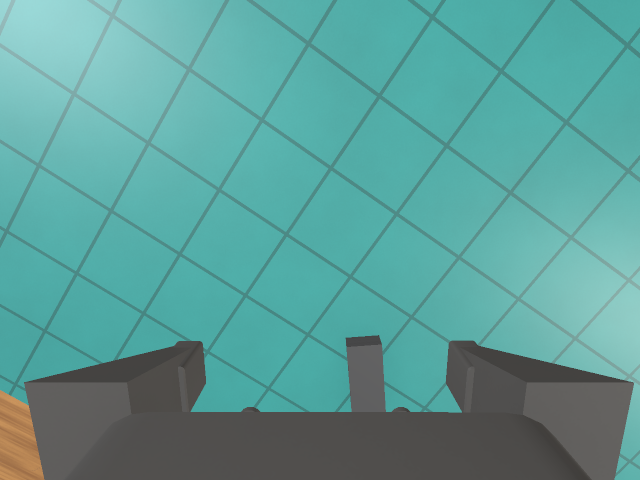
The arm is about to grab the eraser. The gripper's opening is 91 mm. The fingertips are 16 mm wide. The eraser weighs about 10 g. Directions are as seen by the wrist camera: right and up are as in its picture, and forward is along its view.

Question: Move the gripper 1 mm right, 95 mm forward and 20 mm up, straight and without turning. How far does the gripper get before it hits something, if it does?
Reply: About 83 mm
